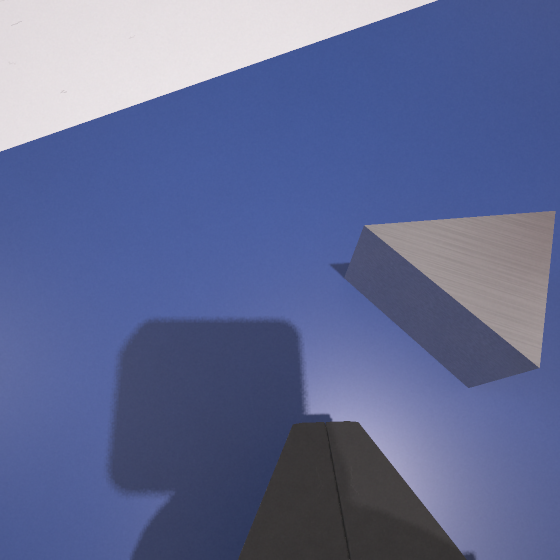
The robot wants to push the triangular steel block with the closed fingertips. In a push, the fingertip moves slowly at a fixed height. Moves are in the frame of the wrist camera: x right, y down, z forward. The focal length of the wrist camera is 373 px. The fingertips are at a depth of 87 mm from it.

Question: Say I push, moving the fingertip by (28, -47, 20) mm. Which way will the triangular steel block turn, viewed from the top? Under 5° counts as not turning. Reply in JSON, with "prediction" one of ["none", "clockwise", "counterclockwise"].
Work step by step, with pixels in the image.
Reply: The push goes from (324, 428) to (414, 235).
In the image, it goes mostly up.
The center of mass is at (454, 288). Projected to the push's height, it's at (463, 280).
The push's line passes left of the center of mass.
Pushing up, left of the center of mass, turns it clockwise.
Answer: {"prediction": "clockwise"}

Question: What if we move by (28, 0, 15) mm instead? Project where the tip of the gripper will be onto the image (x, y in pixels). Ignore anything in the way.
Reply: (419, 407)

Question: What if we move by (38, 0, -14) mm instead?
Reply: (528, 458)

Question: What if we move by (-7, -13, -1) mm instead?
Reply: (297, 372)

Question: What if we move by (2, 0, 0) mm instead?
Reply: (334, 428)
